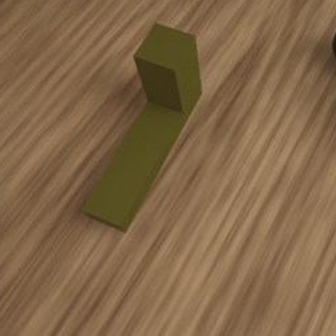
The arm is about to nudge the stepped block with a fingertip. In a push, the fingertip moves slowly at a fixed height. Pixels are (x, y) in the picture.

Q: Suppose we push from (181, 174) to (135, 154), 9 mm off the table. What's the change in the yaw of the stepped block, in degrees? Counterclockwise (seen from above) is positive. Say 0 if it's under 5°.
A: -23
